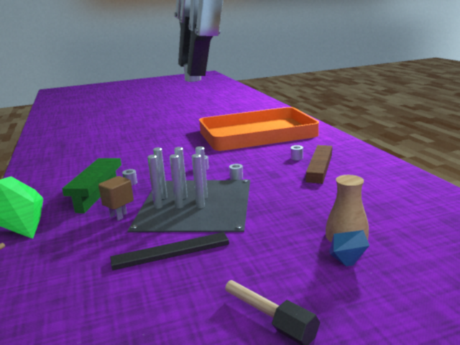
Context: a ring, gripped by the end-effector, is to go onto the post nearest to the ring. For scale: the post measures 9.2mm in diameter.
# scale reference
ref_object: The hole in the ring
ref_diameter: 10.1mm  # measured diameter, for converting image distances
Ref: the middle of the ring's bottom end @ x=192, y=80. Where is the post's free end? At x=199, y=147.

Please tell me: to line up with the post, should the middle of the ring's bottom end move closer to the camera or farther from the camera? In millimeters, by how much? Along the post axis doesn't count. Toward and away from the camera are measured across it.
Can't tell exactly from this view: somewhere between 9 mm closer and 5 mm farther. I'd look again from closer, or from another side.
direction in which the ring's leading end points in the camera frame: [0.03, 0.91, 0.41]
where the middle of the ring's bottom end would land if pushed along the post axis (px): x=198, y=147
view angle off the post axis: 71°
